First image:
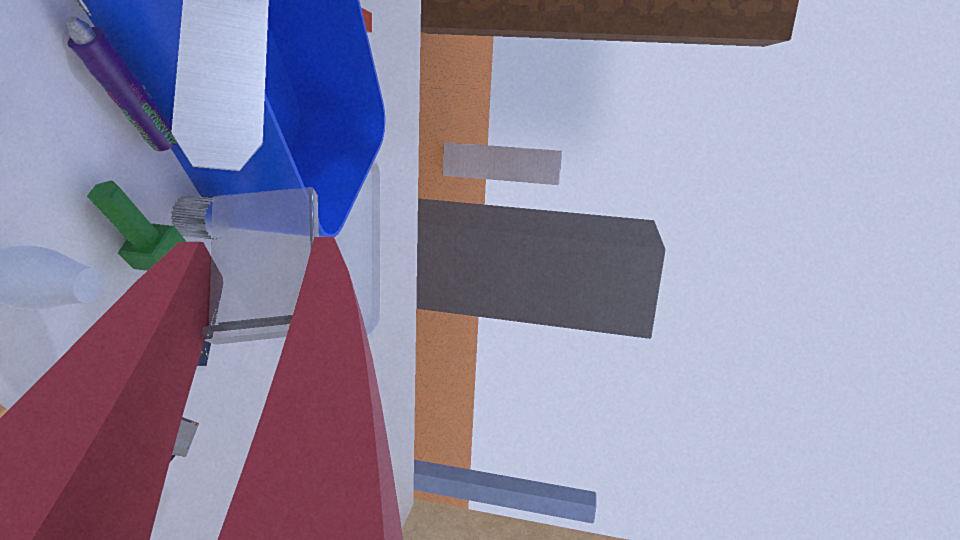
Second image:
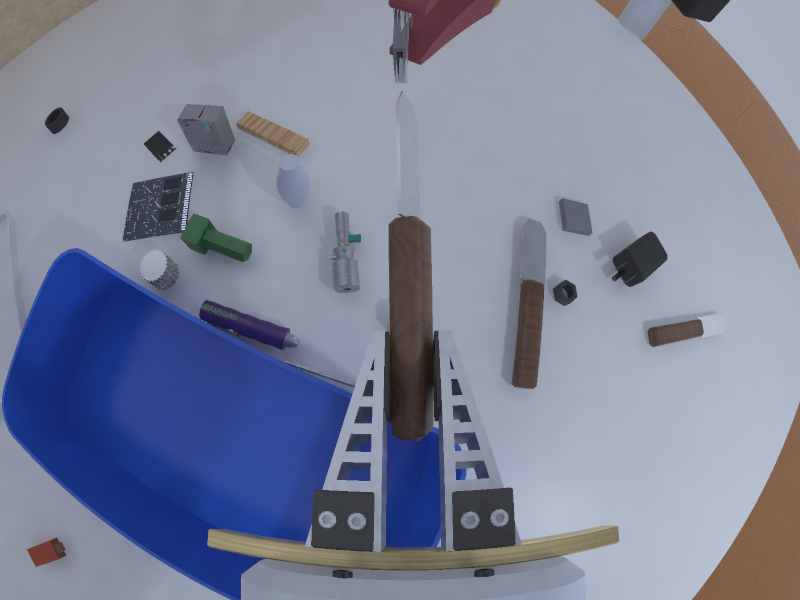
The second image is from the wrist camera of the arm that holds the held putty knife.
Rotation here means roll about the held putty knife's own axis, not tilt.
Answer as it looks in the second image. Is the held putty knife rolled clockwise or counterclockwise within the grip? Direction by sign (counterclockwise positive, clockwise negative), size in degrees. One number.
20
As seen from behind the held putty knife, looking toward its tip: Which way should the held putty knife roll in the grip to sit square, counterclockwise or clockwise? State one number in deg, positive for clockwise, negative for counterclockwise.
20
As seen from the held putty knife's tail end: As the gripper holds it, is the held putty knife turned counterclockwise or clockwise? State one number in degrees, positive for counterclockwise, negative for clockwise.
20
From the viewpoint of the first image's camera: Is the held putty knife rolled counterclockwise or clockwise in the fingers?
Clockwise
